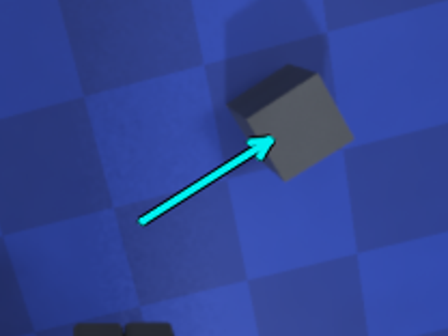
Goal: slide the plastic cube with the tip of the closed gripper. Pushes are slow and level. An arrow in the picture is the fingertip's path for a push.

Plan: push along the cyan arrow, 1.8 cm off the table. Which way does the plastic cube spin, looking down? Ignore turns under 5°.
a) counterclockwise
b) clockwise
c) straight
c
